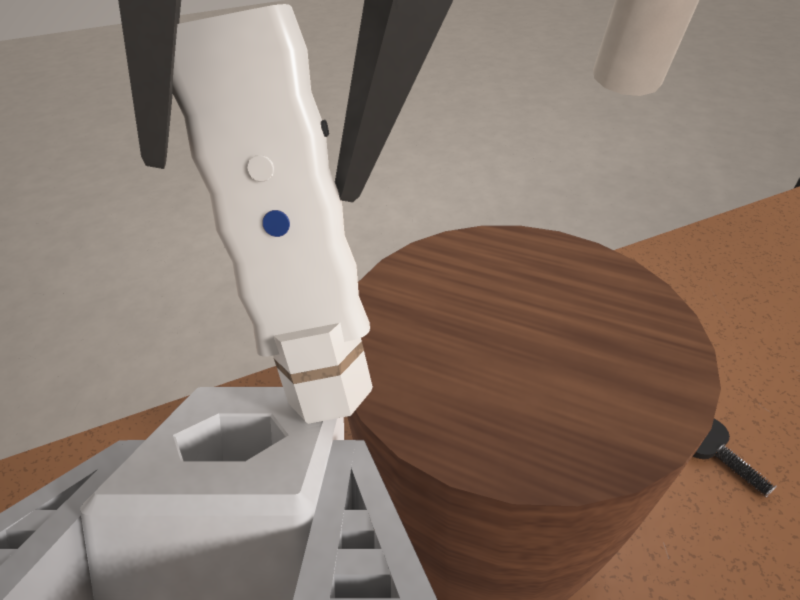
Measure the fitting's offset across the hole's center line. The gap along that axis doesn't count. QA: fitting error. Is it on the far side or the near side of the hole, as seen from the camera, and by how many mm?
Far side, 6 mm

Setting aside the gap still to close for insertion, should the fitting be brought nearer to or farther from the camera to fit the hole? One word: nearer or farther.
nearer

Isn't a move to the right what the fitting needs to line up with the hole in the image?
No

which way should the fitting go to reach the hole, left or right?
left

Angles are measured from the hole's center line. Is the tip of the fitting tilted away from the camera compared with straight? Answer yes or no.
yes

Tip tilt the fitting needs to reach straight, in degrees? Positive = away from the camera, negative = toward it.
-9°

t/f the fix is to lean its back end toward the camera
false

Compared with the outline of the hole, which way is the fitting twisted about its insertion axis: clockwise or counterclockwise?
It's twisted counterclockwise.

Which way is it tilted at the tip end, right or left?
right
